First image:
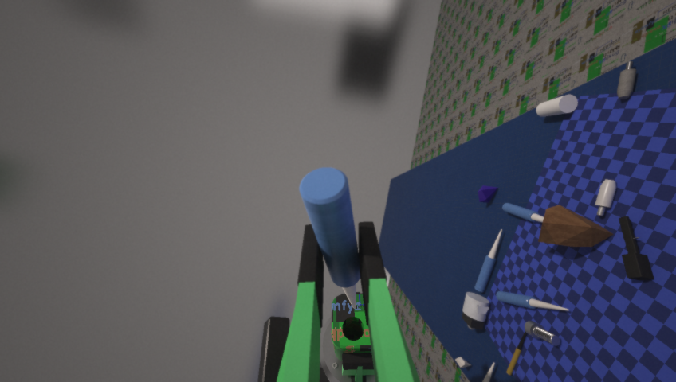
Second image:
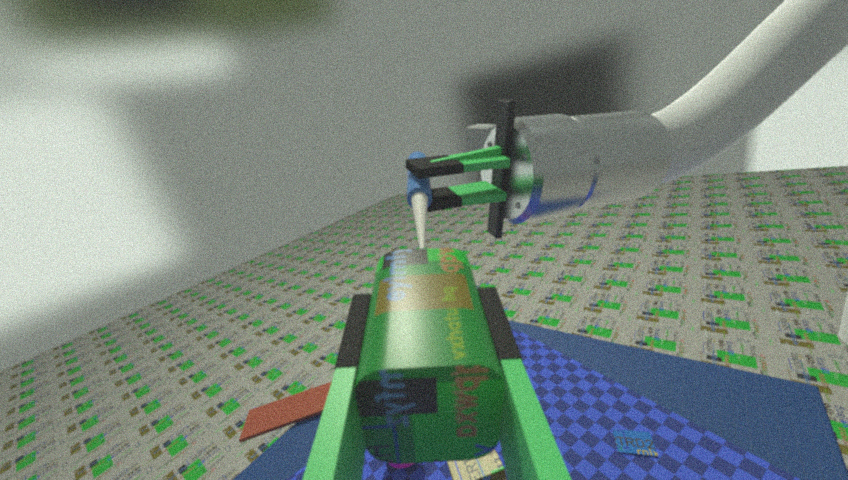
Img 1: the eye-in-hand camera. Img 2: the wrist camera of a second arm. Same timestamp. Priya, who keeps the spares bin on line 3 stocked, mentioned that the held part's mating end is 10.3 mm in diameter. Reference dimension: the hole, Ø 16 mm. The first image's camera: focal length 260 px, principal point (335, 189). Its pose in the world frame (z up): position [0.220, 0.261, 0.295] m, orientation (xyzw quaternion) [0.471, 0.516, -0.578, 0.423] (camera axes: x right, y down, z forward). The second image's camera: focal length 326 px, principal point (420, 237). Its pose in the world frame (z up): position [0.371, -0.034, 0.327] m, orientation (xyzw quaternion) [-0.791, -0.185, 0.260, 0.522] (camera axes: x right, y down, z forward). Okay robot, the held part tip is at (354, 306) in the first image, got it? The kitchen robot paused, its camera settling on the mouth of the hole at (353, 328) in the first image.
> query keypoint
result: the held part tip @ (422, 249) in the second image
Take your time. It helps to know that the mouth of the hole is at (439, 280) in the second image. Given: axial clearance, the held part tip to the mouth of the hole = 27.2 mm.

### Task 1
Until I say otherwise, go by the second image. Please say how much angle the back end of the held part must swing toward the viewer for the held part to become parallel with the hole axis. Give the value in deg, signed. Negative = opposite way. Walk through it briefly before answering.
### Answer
Tip at (422, 249)
50 mm back along its center line: (419, 202)
If it were straight, that would be at (420, 209)
The difference has a component of 7.2 px toward the viewer
At about 1.5 px/mm, that's 7.2 / 1.5 = 4.8 mm
Its back end leans asin(4.8 / 50) = 6° that way, so its tip points away from the viewer
Final answer: -6
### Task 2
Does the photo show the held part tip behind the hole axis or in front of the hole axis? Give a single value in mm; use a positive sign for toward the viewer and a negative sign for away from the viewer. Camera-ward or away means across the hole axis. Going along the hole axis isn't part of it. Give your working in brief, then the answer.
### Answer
The second image: tip at (422, 249), hole at (439, 280)
The first image: tip at (354, 306), hole at (353, 328)
Let g be the gap along the axis, d the offset away from the second image's camera, and s the offset to the right in the second image
s ≈ -6.4 mm
In the second image it looks 15.5 mm out along the axis: 0.58 g - 0.81 d - 0.03 s = 15.5
In the first image it looks 0.3 mm across the axis (right is positive): 1.0 d + 0.06 s = 0.3
Solving: g = 27.3 mm, d = 0.7 mm
Final answer: -0.7
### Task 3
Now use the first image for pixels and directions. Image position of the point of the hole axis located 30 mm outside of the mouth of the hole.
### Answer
(353, 315)
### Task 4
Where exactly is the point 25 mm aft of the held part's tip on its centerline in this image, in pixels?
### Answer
(350, 293)
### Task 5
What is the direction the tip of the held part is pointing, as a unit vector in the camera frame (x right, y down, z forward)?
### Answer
[0.14, 0.66, 0.74]
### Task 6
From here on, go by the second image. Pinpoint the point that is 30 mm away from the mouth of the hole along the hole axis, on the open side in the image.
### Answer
(434, 244)
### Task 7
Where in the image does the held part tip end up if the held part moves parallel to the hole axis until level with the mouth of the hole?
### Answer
(423, 282)
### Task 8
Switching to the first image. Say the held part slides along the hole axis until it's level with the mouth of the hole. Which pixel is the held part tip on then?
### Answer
(353, 318)
